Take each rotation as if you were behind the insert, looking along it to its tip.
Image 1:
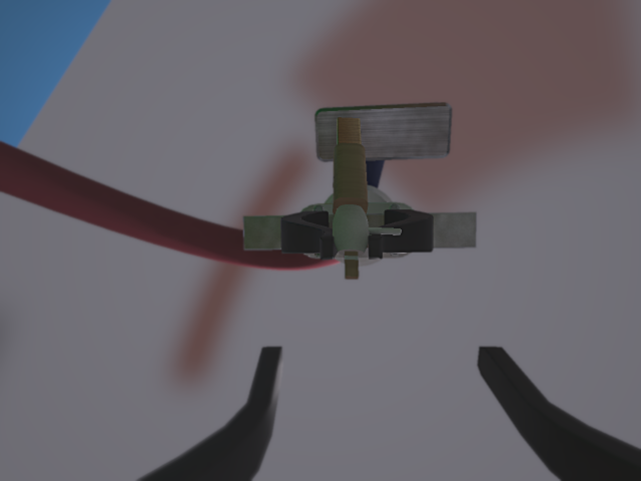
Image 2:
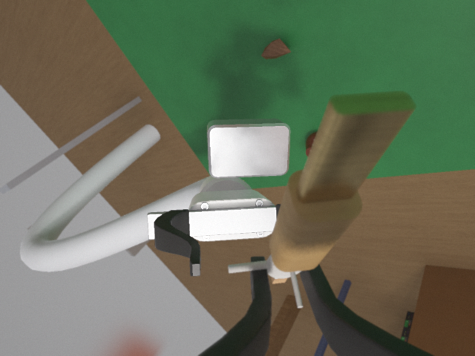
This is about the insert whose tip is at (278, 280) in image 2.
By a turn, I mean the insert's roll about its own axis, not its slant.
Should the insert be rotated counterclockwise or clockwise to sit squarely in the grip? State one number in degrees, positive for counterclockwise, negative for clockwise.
-7.2
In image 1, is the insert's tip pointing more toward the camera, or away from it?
Toward
